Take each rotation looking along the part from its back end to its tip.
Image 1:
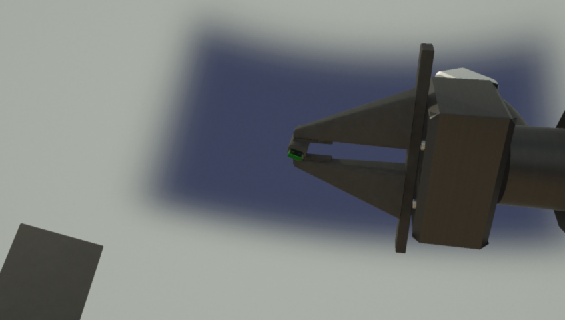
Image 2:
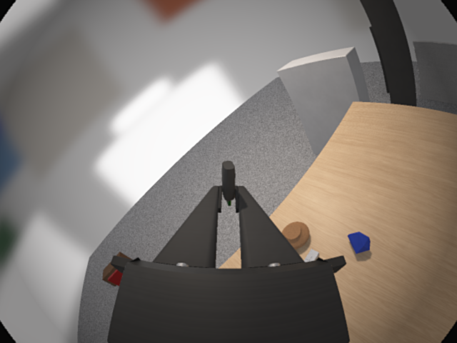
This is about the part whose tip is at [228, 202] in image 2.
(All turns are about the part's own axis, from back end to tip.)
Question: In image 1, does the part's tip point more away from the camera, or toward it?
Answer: Toward
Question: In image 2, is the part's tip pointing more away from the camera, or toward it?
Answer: Away
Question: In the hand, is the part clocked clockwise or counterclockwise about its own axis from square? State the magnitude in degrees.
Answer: Counterclockwise, 16°
